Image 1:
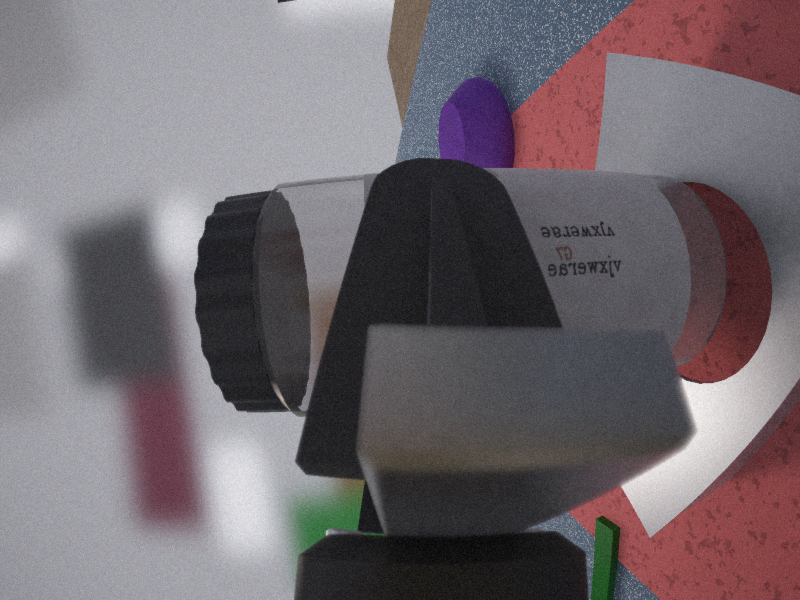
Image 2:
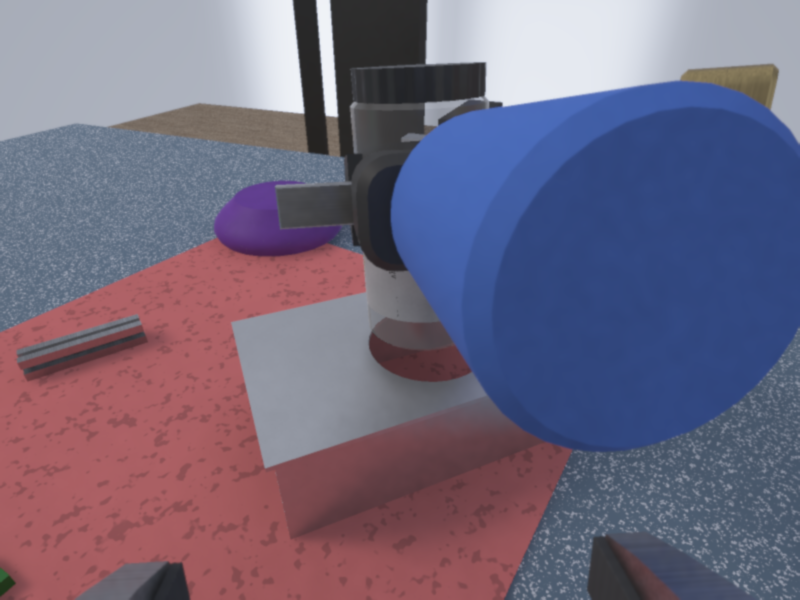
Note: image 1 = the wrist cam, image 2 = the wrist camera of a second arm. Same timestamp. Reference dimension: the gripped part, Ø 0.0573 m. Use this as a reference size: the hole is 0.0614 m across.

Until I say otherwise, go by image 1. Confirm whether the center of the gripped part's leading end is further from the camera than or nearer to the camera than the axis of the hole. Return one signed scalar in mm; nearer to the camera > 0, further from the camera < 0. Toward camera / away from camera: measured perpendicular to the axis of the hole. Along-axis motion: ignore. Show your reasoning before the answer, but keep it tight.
Image 1: leading end at (661, 271), hole at (688, 284)
Image 2: leading end at (424, 322), hole at (428, 340)
Let g be the gap along the axis, d the offset away from image 1's camera, and s the offset downward in image 1
s ≈ -5.5 mm
In image 1 it looks 7.7 mm out along the axis: 0.63 g + 0.77 d + 0.03 s = 7.7
In image 2 it looks -2.4 mm across the axis (right is positive): -0.93 d - 0.38 s = -2.4
Solving: g = 6.6 mm, d = 4.8 mm
So: -4.8
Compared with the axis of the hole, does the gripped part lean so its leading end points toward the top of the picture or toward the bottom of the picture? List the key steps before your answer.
Leading end at (661, 271)
50 mm back along its center line: (513, 282)
If it were straight, that would be at (522, 295)
The difference has a component of 15.2 px toward the top of the picture
At about 4.01 px/mm, that's 15.2 / 4.01 = 3.8 mm
Its rear end leans asin(3.8 / 50) = 4° that way, so its leading end points toward the bottom of the picture
So: Down
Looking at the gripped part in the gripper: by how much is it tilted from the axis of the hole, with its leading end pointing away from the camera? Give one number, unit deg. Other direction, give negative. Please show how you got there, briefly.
Leading end at (661, 271)
50 mm back along its center line: (513, 282)
If it were straight, that would be at (522, 295)
The difference has a component of 7.6 px further from the camera
At about 1.71 px/mm, that's 7.6 / 1.71 = 4.4 mm
Its rear end leans asin(4.4 / 50) = 5° that way, so its leading end points nearer to the camera
So: -5
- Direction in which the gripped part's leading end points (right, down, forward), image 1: [1.00, -0.08, 0.04]
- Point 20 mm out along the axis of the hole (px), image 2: (429, 308)
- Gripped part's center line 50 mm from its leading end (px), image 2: (422, 229)
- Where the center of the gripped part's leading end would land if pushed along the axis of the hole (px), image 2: (424, 332)
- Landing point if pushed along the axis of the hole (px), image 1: (674, 269)
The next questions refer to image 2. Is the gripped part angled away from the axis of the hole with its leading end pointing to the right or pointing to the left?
Right
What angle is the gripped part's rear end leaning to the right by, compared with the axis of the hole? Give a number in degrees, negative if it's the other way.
-3
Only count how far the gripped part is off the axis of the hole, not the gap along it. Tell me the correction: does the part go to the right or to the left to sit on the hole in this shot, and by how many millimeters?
To the right, 2.3 millimeters
